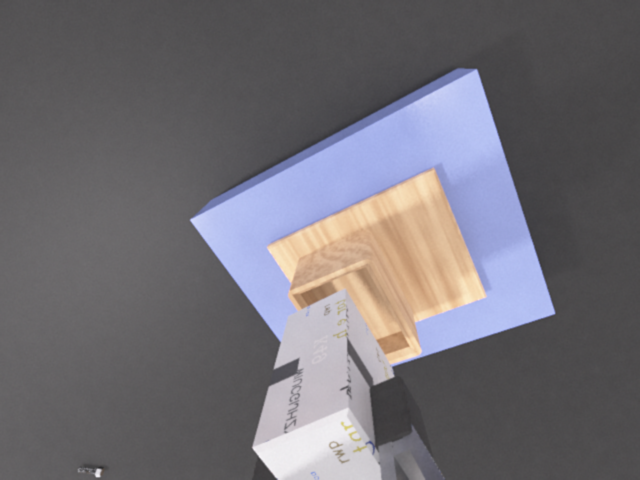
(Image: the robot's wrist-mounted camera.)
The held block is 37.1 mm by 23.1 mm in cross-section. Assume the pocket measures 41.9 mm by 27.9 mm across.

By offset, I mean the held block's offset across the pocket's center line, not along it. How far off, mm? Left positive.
5.5 mm
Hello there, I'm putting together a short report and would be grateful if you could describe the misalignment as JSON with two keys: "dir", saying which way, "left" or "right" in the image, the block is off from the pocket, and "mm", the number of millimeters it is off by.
{"dir": "left", "mm": 5.5}
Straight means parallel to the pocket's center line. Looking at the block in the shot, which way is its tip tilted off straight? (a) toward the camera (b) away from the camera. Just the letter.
b
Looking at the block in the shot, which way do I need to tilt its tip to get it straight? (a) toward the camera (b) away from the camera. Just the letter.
a
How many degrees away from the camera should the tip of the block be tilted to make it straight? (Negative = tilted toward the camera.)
-8°
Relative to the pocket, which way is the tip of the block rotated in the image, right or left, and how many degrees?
Left, 2 degrees
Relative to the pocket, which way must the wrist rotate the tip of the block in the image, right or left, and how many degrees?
Right, 2 degrees
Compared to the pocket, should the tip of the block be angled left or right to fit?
Right.
